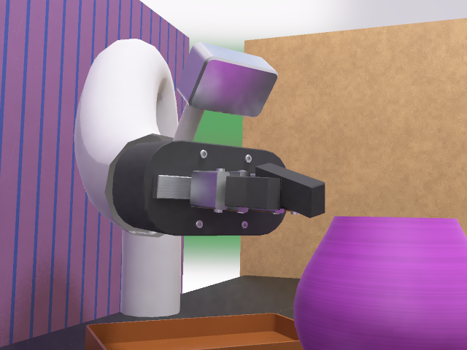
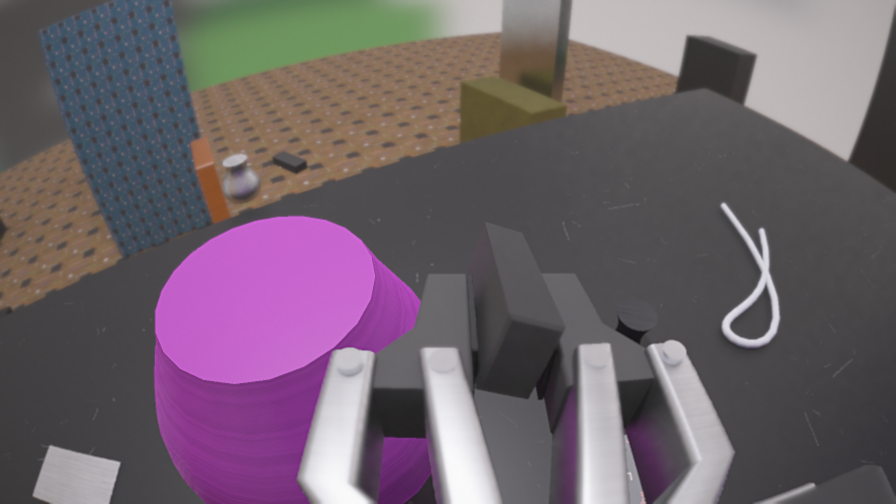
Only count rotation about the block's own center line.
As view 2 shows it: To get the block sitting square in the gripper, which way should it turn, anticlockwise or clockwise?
Anticlockwise

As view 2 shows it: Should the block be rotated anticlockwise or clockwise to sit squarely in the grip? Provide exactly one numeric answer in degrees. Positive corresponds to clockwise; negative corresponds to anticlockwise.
-16.6

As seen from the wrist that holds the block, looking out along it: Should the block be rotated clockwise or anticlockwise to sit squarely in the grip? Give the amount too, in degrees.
Anticlockwise, 16.6°
